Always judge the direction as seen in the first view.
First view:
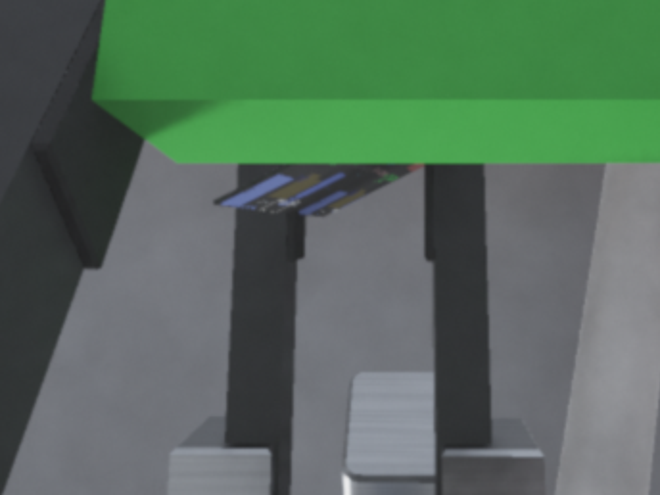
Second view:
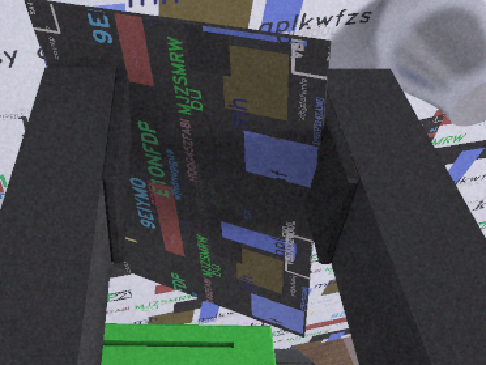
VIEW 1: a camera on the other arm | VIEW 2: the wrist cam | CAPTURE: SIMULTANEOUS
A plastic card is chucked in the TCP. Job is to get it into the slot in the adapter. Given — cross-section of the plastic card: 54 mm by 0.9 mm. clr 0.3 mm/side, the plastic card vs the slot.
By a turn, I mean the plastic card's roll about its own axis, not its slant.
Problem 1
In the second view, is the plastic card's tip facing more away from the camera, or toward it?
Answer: Away
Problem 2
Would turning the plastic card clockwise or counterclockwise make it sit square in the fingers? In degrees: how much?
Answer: Clockwise, 25 degrees
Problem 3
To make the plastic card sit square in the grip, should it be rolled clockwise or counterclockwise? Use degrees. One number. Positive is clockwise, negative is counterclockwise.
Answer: 25
